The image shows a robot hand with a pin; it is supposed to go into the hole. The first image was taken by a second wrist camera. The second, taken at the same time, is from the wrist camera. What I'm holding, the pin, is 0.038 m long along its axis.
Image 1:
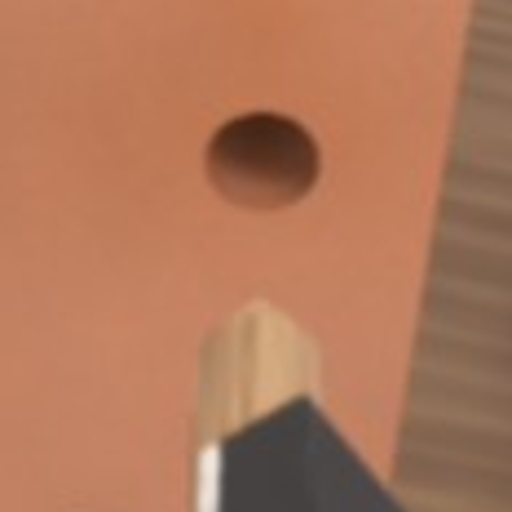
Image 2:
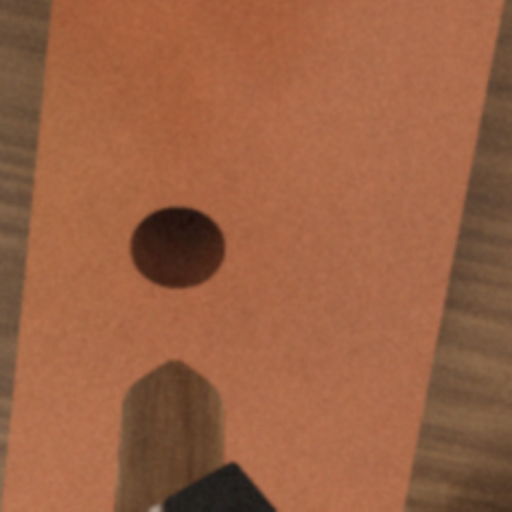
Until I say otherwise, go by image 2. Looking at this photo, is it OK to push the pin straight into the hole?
Yes. It's lined up and straight, so guide it straight in.
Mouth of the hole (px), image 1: (262, 162)
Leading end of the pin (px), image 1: (258, 319)
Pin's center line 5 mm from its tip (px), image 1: (258, 365)
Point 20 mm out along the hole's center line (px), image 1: (259, 322)
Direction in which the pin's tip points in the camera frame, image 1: [-0.02, -0.38, 0.93]
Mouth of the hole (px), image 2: (177, 248)
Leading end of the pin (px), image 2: (174, 374)
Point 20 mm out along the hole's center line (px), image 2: (173, 375)
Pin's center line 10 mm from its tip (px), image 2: (171, 450)
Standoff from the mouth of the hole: 2.0 cm
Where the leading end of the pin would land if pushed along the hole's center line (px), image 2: (178, 248)
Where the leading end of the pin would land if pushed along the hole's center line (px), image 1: (261, 161)

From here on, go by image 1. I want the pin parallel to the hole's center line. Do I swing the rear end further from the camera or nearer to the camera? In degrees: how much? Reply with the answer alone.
0°
